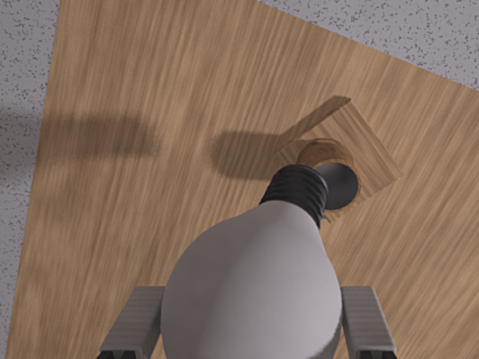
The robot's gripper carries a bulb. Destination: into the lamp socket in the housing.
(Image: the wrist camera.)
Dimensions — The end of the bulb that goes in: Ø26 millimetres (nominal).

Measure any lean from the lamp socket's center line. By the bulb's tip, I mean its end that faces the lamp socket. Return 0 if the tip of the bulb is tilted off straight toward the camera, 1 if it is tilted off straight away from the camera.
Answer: 0
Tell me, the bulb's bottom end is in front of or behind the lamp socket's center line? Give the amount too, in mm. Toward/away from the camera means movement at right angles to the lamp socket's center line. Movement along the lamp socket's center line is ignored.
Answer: 13 mm in front
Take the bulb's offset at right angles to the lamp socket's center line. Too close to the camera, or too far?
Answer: Too close.
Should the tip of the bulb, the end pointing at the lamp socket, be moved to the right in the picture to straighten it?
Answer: No
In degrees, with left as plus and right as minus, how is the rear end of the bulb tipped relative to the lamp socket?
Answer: +19.4°
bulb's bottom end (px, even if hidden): [300, 187]
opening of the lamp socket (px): [332, 186]
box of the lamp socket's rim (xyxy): [305, 162, 358, 210]
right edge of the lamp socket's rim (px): [358, 180]
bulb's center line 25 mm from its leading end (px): [284, 226]
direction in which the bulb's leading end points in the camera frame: [0.29, -0.46, 0.84]
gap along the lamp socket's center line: 19 mm
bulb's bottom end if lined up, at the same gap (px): [338, 205]
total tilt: 20.6°
